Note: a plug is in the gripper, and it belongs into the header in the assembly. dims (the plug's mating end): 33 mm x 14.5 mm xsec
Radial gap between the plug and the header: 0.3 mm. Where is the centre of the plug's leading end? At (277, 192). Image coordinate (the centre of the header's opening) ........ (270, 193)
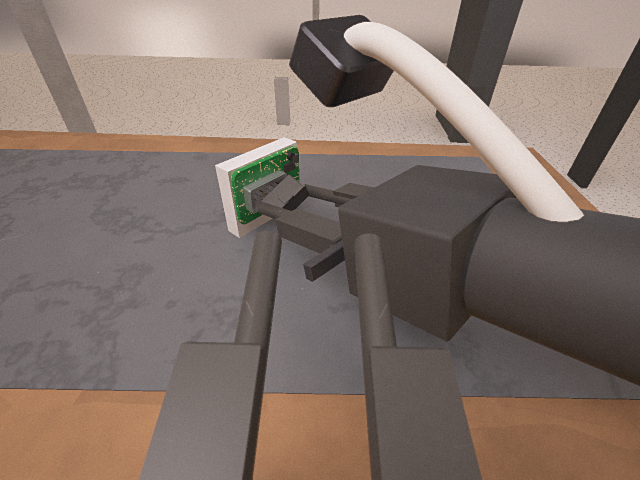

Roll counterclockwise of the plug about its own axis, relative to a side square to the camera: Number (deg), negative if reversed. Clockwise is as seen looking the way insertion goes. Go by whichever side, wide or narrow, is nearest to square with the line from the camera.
-10
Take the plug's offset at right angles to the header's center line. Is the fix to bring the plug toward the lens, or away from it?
Toward the lens, 3.7 mm.
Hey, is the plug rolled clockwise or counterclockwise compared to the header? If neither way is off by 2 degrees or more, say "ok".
counterclockwise
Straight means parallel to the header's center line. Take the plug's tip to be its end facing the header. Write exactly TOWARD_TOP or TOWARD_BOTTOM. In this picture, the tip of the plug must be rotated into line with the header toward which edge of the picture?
TOWARD_BOTTOM
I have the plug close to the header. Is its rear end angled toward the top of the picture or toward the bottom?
Bottom
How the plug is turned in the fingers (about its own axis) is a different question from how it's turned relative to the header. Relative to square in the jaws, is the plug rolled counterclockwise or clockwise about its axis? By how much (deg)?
29 degrees counterclockwise
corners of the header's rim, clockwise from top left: (253, 193), (284, 177), (285, 193), (255, 209)
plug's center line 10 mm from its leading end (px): (285, 198)
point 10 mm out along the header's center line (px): (278, 197)
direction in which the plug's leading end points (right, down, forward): [-0.68, -0.59, 0.44]
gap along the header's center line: 3.6 mm
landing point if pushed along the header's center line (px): (274, 190)
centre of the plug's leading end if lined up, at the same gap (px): (273, 194)
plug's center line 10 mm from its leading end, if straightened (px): (286, 196)
